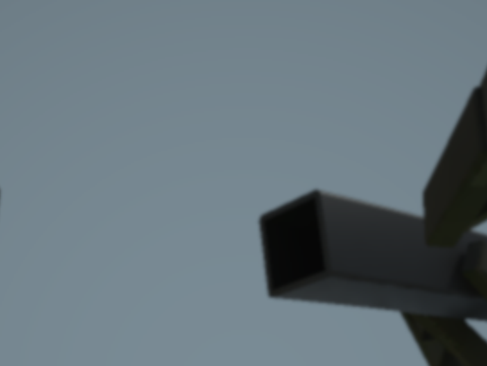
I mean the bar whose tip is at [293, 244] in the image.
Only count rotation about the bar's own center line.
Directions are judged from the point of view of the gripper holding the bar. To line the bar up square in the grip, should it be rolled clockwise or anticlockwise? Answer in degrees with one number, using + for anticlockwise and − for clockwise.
5
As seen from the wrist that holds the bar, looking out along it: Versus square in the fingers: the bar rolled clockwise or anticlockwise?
Clockwise
